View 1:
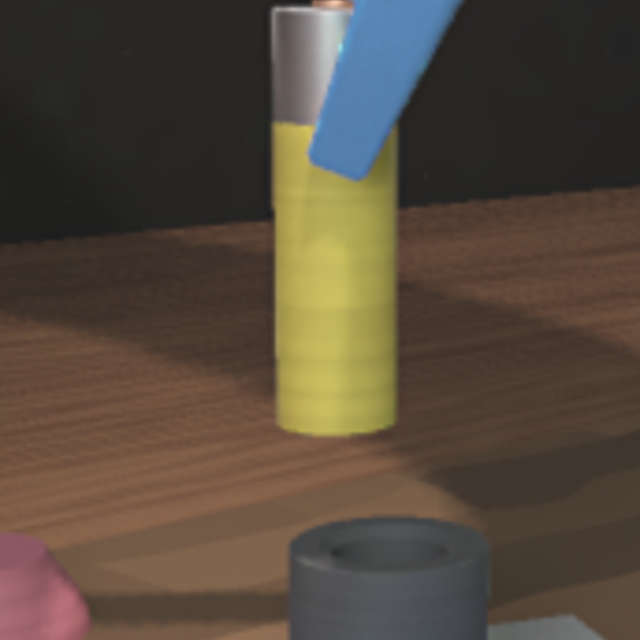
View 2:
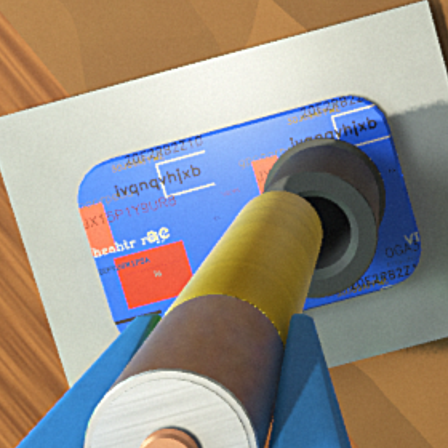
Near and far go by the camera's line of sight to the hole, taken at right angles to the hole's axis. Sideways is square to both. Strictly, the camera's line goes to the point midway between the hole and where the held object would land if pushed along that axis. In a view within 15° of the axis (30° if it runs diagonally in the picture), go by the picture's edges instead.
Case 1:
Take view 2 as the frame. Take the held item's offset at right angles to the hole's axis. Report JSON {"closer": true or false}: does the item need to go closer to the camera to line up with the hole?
{"closer": false}

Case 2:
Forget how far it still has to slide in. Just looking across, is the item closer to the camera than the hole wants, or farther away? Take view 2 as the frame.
closer

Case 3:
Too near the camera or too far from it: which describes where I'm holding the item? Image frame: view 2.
Too near the camera.

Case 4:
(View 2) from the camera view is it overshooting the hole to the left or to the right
to the left
